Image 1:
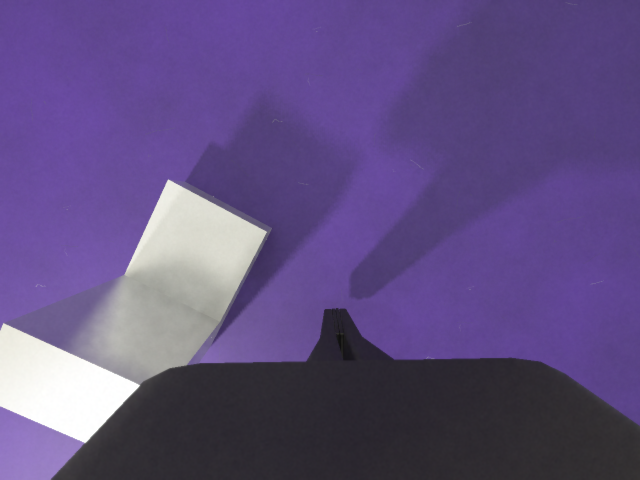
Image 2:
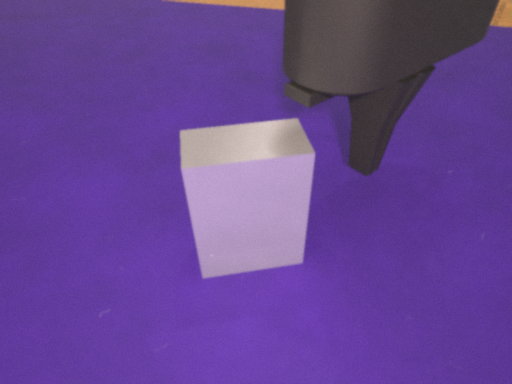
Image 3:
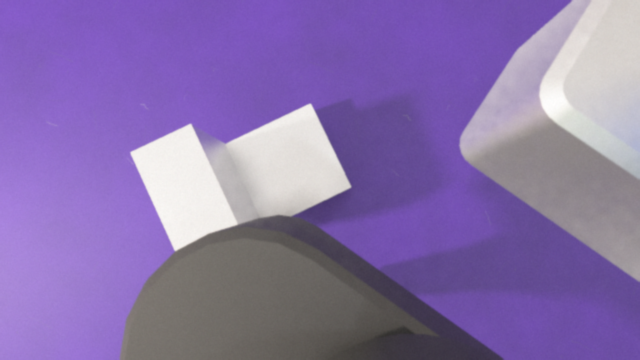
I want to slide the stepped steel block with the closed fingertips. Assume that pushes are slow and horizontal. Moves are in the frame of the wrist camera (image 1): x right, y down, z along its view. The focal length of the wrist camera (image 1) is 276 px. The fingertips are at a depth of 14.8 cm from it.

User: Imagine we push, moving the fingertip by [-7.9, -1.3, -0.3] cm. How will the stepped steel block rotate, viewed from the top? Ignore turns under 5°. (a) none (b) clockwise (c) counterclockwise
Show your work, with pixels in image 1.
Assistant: The push goes from [335, 321] to [185, 298].
In image 1, it goes mostly left.
The center of mass is at [161, 307]. Projected to the push's height, it's at [175, 297].
The push's line passes through the center of mass.
Pushing left, through the center of mass, slides it with almost no turn.
Answer: a
